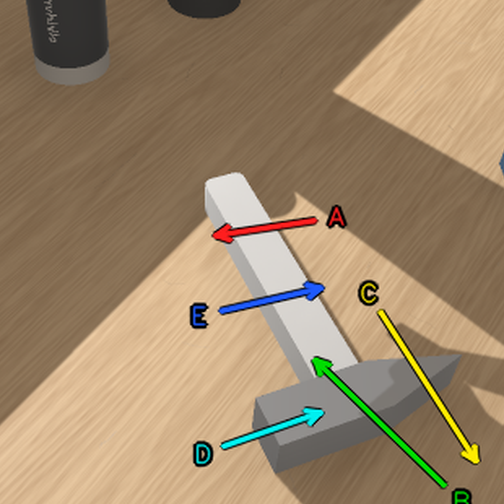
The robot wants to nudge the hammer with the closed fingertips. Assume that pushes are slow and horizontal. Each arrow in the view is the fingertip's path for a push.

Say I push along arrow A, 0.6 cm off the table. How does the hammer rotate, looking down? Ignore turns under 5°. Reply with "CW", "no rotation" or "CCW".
CCW
